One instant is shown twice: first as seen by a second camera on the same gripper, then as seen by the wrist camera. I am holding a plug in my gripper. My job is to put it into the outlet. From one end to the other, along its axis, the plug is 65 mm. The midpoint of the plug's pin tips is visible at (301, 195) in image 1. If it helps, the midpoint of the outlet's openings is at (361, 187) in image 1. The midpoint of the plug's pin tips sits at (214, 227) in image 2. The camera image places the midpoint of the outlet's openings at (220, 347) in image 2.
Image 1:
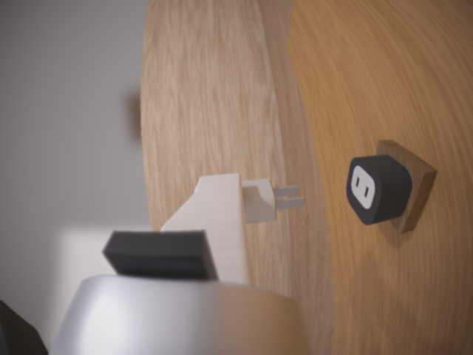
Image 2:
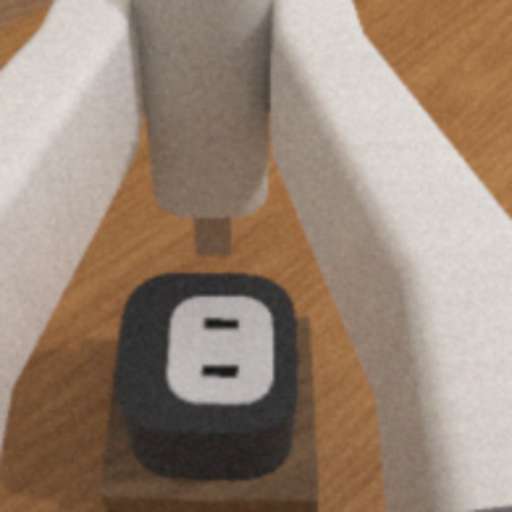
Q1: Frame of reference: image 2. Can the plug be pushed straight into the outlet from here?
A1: Yes. It's lined up and straight, so slide it straight in.
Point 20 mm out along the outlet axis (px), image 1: (336, 190)
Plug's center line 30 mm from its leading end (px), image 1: (253, 201)
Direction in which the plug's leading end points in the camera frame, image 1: [0.99, -0.10, -0.03]
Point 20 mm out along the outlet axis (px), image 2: (217, 298)
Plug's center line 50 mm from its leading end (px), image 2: (206, 13)
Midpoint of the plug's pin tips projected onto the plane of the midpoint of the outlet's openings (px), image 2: (221, 348)
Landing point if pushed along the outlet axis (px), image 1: (362, 187)
